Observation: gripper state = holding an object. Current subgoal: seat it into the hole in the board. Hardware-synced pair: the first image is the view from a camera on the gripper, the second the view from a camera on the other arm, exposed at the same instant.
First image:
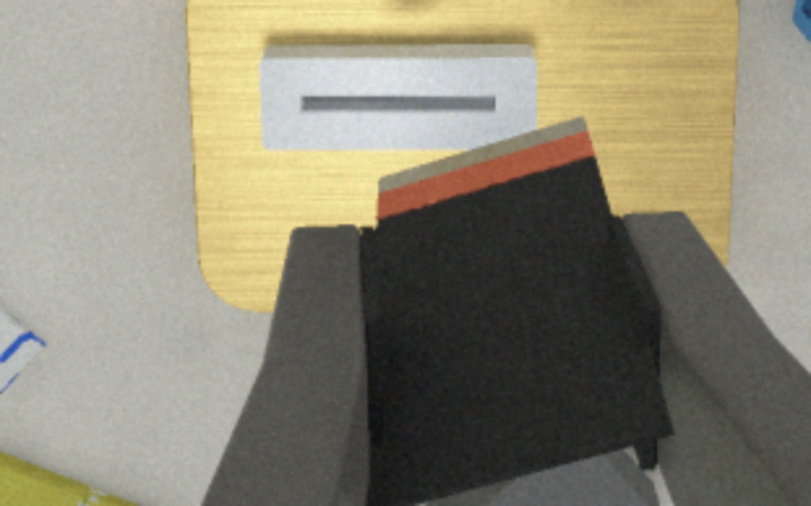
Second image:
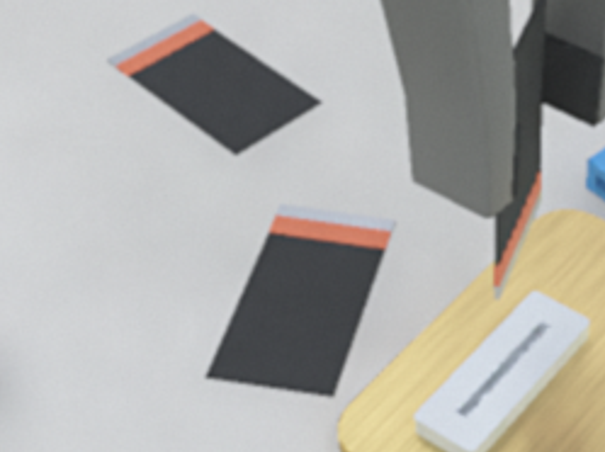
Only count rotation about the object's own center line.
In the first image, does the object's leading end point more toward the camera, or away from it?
away
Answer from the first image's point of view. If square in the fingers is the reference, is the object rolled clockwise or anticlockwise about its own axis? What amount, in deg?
anticlockwise, 18.6 deg
